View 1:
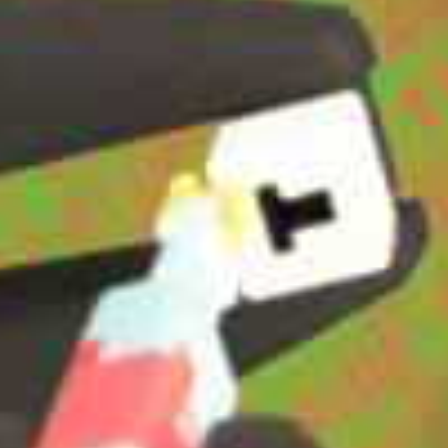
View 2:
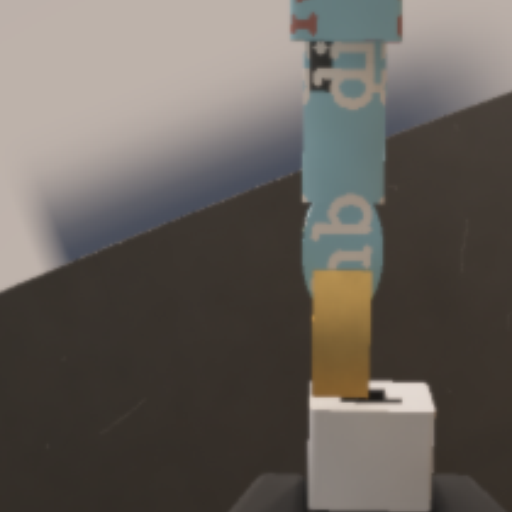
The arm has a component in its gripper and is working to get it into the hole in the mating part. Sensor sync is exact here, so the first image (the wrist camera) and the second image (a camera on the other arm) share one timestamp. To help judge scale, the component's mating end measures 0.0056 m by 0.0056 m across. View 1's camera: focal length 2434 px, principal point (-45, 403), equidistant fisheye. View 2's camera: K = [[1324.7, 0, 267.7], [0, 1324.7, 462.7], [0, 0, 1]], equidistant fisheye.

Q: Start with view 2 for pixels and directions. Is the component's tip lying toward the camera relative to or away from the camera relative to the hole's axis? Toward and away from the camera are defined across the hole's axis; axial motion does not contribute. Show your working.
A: View 2: tip at (339, 391), hole at (370, 395)
View 1: tip at (216, 199), hole at (298, 213)
Let g be the gap along the axis, d the offset away from view 2's camera, and s the offset to the right in view 2
s ≈ -3.2 mm
In view 2 it looks 0.4 mm out along the axis: 0.97 g + 0.24 d = 0.4
In view 1 it looks -6.7 mm across the axis (right is positive): 0.89 d + 0.45 s = -6.7
Solving: g = 1.9 mm, d = -5.9 mm
Final answer: toward

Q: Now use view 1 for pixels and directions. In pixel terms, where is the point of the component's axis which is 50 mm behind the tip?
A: (136, 440)

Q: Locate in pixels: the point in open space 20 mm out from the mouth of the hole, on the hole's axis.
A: (279, 295)

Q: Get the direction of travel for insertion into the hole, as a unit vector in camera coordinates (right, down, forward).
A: [0.20, -0.38, 0.90]

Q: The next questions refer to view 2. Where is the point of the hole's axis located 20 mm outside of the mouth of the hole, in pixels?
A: (375, 204)

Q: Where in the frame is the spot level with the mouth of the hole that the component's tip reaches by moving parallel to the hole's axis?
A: (339, 409)

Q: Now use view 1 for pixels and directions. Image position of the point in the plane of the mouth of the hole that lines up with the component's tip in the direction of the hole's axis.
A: (219, 193)

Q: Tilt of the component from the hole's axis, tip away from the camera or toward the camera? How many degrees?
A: 0°

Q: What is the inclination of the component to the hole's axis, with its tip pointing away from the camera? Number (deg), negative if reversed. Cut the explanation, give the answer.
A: 0
